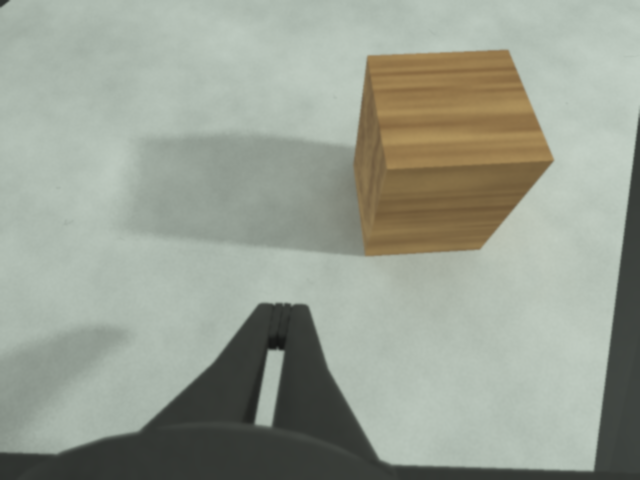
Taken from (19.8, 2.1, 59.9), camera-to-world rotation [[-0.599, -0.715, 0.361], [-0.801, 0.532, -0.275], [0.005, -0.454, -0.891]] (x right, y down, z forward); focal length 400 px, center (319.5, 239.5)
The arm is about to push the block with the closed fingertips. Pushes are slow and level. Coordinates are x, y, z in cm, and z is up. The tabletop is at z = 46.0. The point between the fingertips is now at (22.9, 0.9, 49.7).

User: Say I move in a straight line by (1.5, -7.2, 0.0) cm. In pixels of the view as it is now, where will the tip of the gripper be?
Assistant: (438, 146)

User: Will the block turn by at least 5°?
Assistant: No

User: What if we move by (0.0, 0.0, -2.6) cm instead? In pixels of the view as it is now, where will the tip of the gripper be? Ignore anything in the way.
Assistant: (289, 333)
